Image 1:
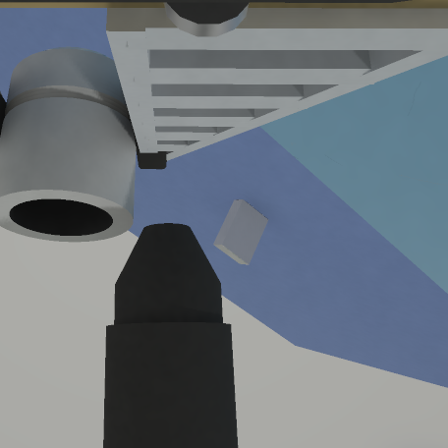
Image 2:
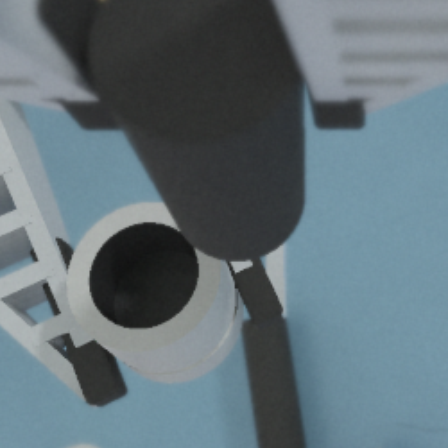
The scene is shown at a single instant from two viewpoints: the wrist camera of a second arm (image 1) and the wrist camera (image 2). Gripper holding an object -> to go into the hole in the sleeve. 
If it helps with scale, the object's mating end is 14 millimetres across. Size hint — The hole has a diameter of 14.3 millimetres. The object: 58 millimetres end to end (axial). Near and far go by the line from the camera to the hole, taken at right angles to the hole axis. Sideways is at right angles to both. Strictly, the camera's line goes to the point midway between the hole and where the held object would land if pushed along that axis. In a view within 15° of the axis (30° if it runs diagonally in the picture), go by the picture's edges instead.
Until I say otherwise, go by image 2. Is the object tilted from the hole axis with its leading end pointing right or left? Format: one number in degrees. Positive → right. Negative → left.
0
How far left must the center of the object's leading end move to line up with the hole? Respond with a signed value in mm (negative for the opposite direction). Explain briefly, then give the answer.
Leading end at [245, 219], hole at [144, 274]
Gap along the axis ≈ 1.5 mm
Pushed straight in, it lands at [246, 223]
Its miss has a component of 114.5 px right
Scale that way ≈ 7.79 px/mm
Offset = 114.5 / 7.79 = 14.7 mm
So: 14.7
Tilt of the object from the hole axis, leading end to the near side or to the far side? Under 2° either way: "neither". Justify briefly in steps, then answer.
Leading end at [245, 219]
50 mm back along its center line: [207, 80]
If it were straight, that would be at [167, 24]
The difference has a component of 66.5 px to the near side
At about 10.35 px/mm, that's 66.5 / 10.35 = 6.4 mm
Its rear end leans asin(6.4 / 50) = 7° that way, so its leading end points to the far side
So: far side
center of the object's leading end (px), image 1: [166, 228]
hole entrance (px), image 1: [61, 219]
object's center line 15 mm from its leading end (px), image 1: [168, 344]
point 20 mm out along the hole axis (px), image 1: [45, 373]
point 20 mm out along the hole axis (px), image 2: [103, 224]
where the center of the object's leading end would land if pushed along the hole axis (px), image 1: [167, 218]
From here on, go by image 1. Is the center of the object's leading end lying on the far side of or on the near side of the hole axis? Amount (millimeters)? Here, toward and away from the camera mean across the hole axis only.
2.1 mm to the near side
